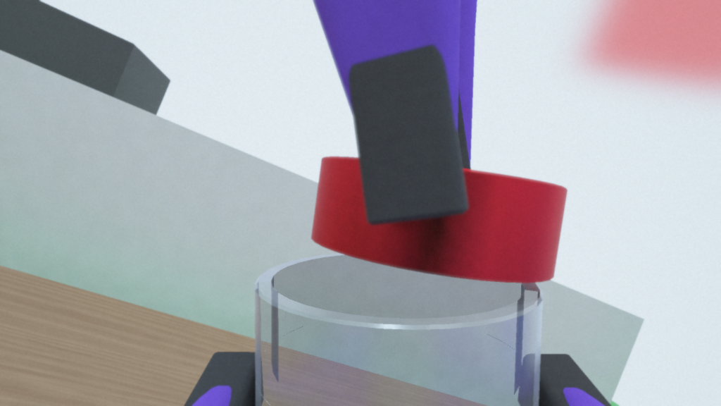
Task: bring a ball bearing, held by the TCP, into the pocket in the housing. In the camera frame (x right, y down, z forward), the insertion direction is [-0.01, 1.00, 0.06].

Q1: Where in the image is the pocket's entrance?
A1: (394, 276)

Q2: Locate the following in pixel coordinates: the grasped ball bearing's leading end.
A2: (426, 250)

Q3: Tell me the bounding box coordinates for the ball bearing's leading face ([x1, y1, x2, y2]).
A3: [311, 230, 553, 282]

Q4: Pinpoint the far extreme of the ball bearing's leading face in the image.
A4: (423, 237)

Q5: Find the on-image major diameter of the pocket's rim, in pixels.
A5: 253 px

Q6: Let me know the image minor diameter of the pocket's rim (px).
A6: 64 px

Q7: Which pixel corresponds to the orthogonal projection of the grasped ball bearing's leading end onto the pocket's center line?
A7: (394, 252)

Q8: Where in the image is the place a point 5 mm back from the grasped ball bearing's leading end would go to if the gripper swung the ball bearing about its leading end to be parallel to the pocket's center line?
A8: (427, 223)

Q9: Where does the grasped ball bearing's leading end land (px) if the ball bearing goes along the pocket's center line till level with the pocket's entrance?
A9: (426, 274)

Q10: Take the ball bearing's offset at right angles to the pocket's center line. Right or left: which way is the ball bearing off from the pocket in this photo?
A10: It's off to the right.

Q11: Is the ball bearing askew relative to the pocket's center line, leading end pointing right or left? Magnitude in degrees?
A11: left, 7°

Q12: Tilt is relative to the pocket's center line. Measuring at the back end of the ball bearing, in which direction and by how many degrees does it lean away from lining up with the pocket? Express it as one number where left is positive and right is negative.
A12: -7°

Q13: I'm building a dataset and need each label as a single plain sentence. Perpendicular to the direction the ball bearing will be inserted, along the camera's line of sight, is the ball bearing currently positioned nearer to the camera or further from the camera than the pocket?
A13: It is positioned further from the camera.

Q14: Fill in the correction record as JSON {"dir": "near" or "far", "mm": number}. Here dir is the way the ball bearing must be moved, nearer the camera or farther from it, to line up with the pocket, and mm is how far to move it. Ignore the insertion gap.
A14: {"dir": "near", "mm": 2}

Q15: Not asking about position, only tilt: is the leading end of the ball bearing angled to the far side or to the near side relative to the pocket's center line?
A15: near side

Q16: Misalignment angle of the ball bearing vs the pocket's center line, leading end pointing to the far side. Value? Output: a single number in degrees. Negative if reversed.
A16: -2
